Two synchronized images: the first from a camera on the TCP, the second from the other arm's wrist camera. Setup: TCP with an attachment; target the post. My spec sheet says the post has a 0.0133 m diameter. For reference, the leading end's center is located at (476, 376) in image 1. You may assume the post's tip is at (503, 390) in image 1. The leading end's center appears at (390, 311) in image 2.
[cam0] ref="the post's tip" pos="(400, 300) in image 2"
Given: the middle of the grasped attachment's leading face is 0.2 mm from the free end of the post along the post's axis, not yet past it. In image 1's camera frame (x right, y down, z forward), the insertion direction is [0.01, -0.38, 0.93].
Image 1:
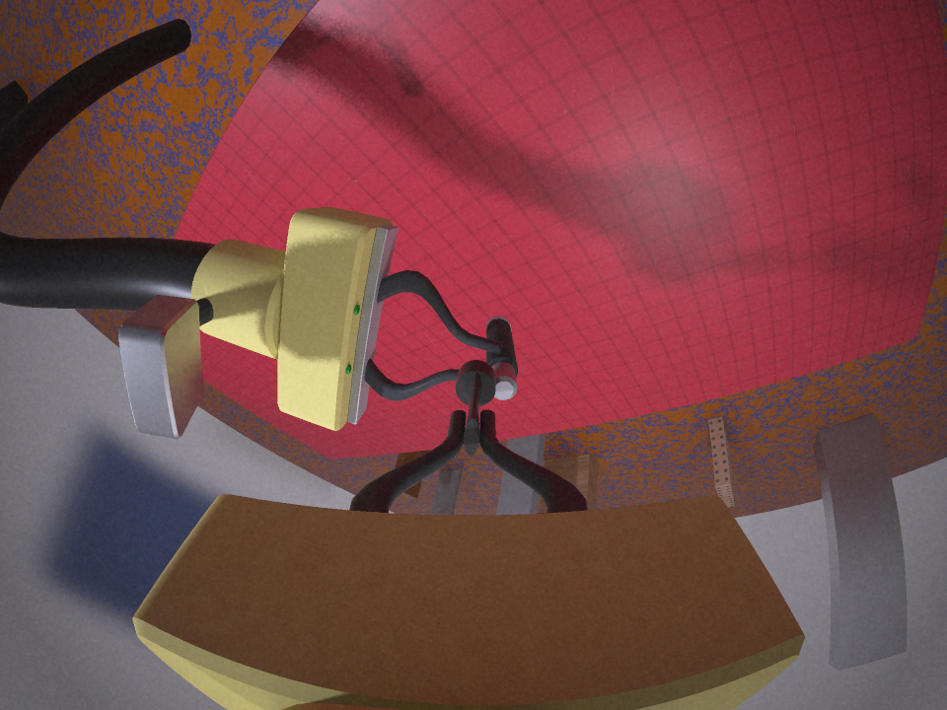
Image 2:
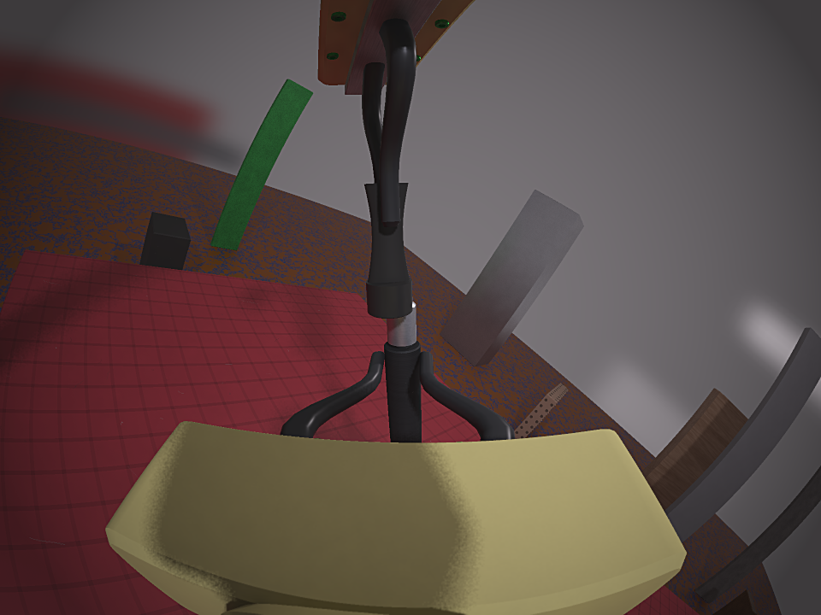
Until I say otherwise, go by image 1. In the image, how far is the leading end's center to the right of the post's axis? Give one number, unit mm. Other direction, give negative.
-12.8
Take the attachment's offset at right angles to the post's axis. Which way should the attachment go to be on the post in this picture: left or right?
right
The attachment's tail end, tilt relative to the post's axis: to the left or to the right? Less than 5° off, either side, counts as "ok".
ok
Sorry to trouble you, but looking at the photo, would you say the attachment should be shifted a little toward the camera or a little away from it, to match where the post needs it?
away
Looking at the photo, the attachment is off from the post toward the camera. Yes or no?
Yes
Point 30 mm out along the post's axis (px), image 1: (506, 424)
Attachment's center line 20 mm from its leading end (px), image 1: (474, 397)
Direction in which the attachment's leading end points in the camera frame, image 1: [0.02, -0.38, 0.92]
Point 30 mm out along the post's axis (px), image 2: (398, 232)
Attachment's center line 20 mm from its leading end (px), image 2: (388, 261)
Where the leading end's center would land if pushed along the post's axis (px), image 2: (390, 311)
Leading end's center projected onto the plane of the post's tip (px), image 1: (476, 376)
